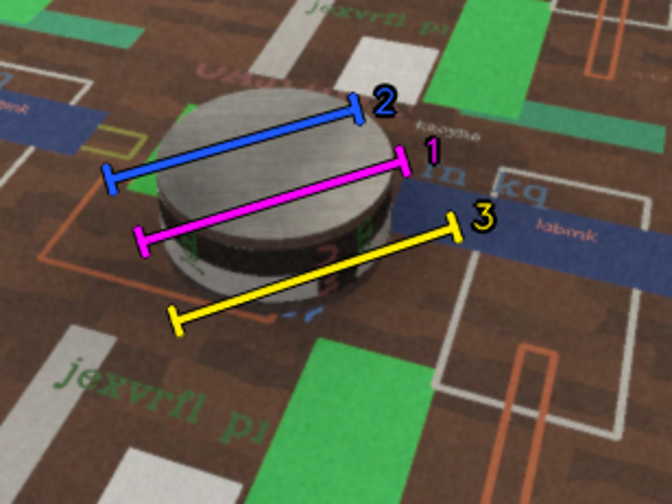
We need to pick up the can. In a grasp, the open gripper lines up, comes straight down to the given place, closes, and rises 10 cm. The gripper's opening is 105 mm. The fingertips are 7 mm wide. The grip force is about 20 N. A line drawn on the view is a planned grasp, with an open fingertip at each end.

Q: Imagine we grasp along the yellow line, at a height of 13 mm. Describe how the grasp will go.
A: It slips out as the fingers close.
